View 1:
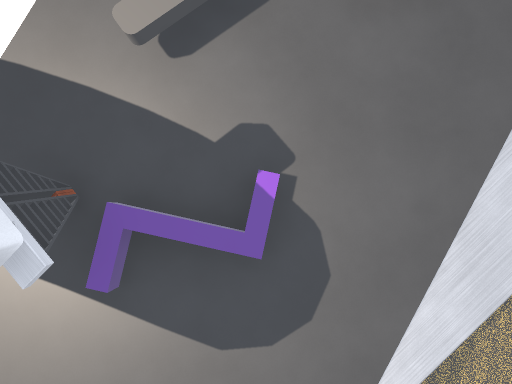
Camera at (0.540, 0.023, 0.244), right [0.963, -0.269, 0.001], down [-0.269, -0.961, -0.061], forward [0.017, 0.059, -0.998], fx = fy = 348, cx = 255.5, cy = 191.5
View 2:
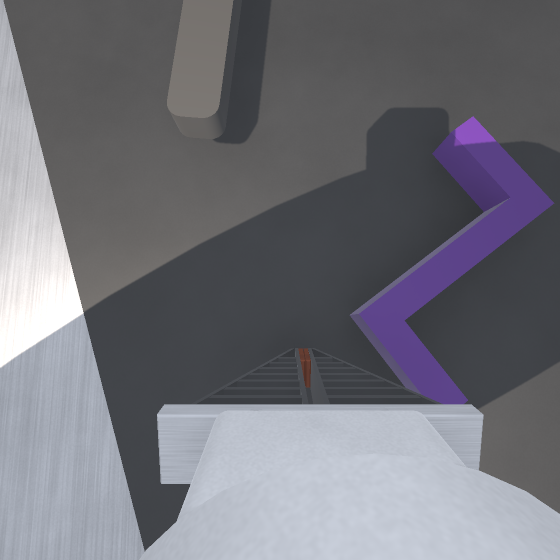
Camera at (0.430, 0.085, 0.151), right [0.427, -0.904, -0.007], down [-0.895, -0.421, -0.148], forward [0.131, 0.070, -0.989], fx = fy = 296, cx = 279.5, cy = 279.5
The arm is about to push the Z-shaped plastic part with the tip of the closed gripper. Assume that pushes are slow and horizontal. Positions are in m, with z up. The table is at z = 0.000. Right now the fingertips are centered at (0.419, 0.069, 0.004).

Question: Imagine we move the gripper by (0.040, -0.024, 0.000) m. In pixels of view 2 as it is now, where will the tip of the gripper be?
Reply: (381, 306)

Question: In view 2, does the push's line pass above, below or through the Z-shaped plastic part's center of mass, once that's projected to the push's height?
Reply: Through it

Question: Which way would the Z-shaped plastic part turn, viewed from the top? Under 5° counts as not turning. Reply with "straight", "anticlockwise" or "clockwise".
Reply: straight

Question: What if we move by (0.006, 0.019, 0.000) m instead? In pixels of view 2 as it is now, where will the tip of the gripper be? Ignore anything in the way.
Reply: (273, 331)
